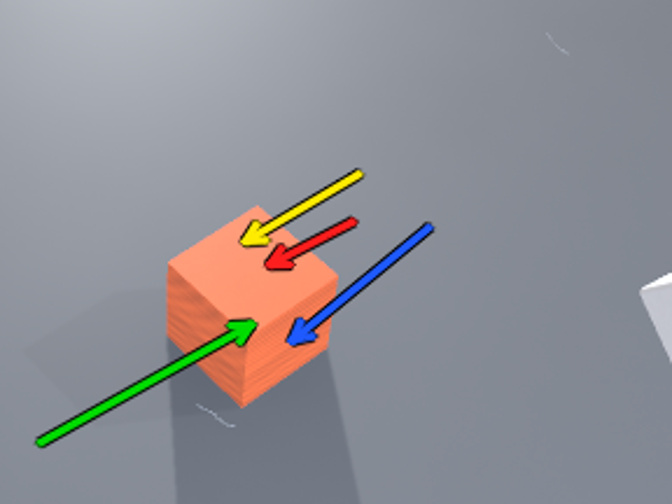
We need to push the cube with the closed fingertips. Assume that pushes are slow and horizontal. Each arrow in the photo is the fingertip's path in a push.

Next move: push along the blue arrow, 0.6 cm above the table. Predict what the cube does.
It slides, and turns clockwise by about 40° (seen from above).
